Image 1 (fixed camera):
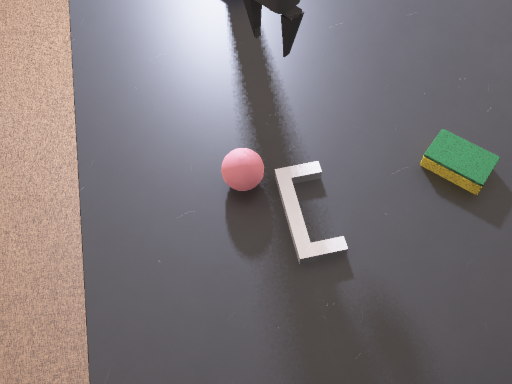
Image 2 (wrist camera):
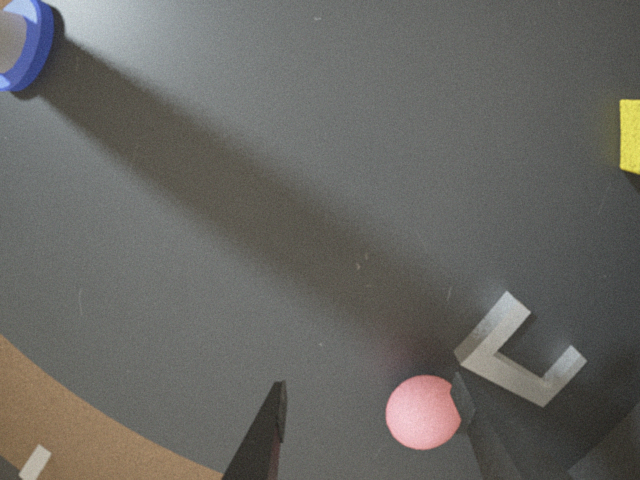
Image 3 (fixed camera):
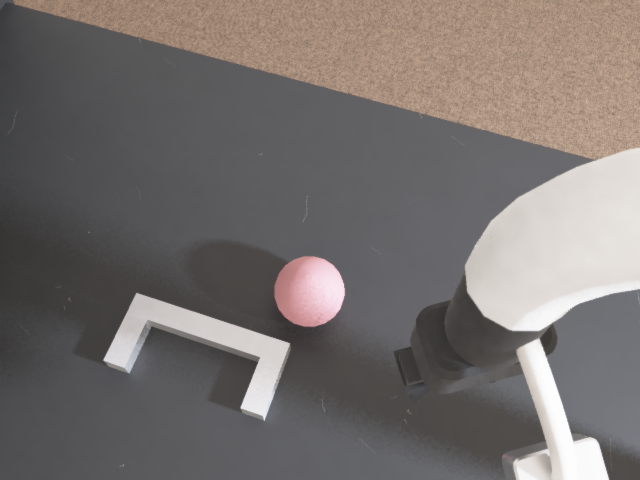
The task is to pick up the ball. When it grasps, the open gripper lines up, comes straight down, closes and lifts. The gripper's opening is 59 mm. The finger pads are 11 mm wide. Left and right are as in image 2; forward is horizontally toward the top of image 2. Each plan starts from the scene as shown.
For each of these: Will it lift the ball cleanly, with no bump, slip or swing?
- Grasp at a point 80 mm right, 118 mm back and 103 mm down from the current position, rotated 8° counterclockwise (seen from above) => No.
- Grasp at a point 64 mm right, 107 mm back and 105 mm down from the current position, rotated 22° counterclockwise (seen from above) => No.
